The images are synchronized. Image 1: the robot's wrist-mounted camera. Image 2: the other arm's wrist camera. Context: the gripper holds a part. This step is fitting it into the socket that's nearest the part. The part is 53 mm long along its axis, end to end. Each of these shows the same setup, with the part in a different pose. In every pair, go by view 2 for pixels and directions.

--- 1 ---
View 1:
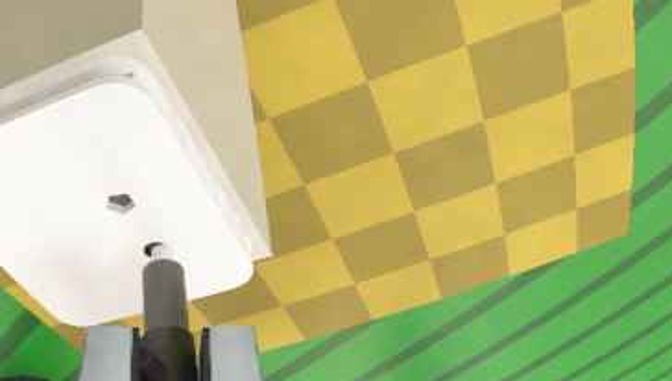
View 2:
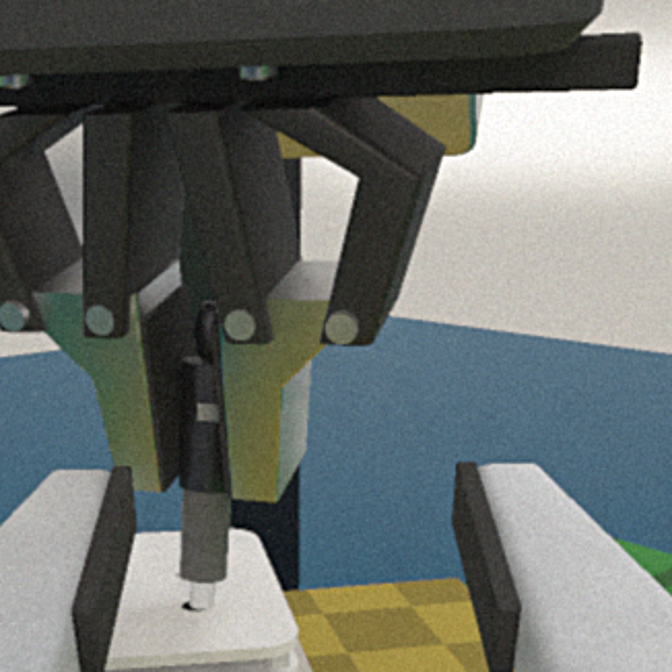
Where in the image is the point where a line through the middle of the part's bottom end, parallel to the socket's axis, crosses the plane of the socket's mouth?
(202, 606)

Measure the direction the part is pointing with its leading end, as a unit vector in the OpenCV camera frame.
[-0.05, 0.95, 0.30]

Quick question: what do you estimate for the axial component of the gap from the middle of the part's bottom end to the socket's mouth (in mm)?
0.3

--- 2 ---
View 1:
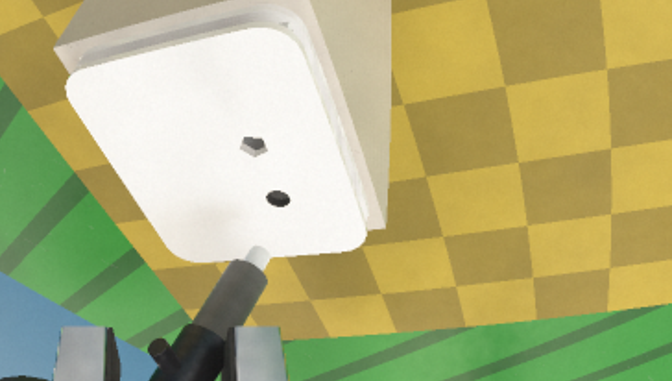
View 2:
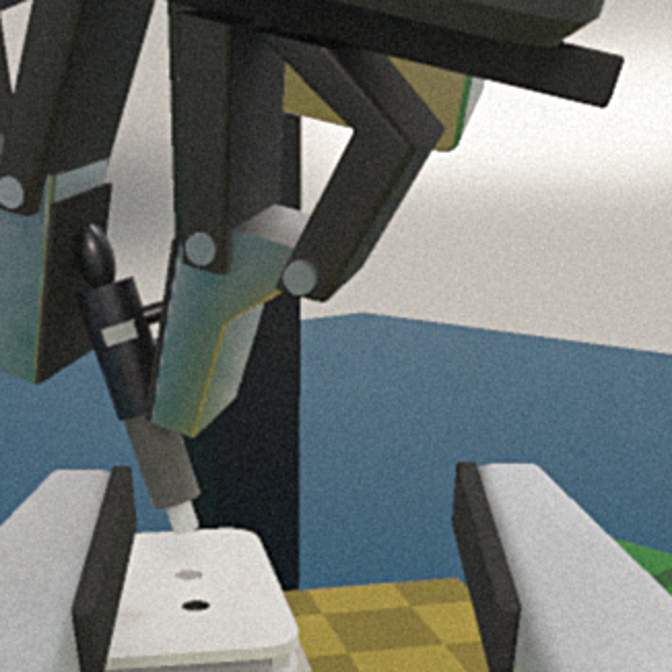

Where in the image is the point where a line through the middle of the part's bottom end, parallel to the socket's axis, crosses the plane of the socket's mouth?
(188, 605)

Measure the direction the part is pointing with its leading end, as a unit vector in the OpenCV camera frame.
[0.29, 0.92, 0.28]

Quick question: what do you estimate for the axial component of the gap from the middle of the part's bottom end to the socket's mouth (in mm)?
14.3
